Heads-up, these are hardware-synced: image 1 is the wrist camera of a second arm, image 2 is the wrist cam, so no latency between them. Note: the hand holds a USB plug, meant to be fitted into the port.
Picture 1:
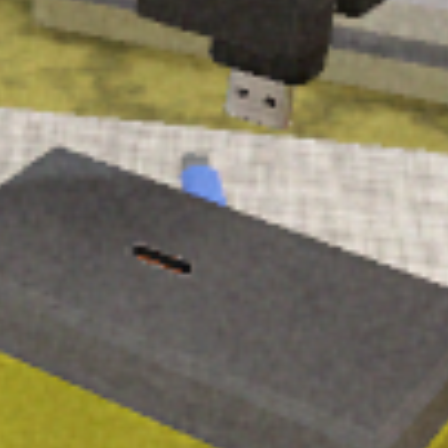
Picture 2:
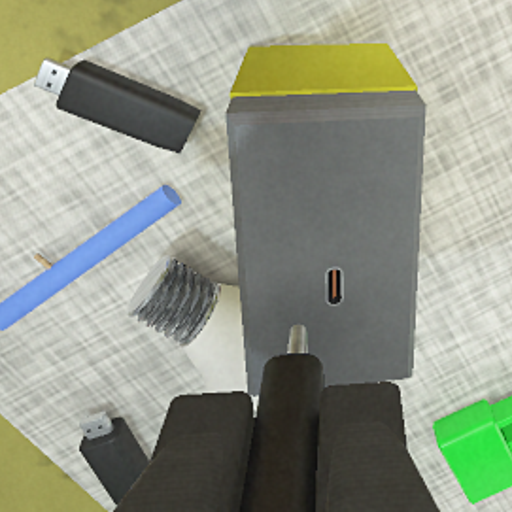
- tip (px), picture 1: (256, 120)
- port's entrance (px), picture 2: (334, 286)
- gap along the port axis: 19.3 mm
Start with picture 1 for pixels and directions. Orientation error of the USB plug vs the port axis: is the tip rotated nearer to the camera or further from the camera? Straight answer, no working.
nearer
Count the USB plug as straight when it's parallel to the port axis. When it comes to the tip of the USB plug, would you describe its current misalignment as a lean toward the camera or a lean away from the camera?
Toward
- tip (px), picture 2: (299, 344)
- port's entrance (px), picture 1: (161, 259)
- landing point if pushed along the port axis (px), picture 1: (237, 256)
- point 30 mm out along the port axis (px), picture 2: (349, 444)
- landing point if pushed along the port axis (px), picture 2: (299, 259)
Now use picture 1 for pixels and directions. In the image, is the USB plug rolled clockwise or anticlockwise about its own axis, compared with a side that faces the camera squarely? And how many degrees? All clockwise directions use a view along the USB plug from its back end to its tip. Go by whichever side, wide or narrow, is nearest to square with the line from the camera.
Hard to tell from this view: somewhere between 46 degrees clockwise and 16 degrees clockwise. A closer look or another angle would help.
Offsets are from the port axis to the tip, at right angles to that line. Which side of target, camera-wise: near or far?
Far.
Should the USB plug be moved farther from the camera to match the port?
No
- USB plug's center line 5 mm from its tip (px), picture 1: (262, 81)
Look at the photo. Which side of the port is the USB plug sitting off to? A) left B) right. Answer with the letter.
B
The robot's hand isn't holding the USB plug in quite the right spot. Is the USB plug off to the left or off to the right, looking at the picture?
It's off to the right.
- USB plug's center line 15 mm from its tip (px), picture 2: (289, 447)
